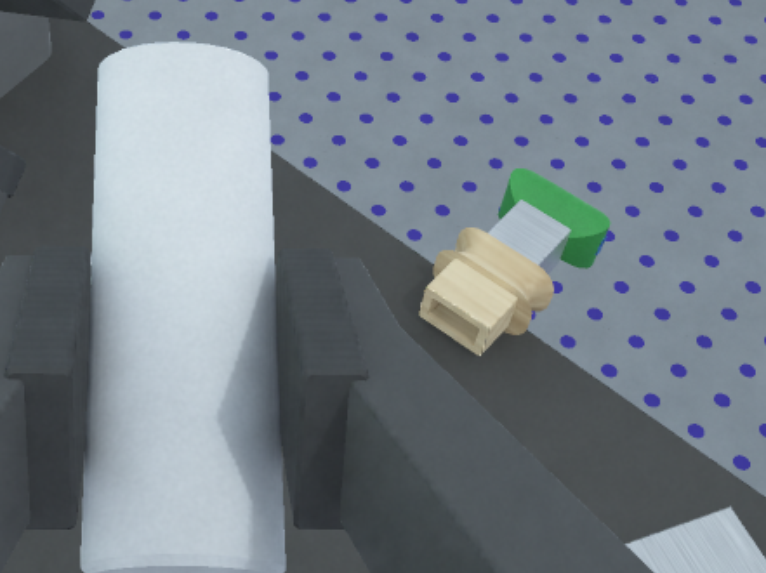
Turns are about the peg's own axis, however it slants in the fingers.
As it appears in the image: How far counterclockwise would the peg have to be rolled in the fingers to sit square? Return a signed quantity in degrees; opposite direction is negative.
3

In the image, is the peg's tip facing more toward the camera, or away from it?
away

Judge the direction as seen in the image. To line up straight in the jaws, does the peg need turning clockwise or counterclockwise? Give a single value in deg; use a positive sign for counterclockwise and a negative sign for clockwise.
3

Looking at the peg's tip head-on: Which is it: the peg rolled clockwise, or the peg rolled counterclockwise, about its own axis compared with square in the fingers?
counterclockwise
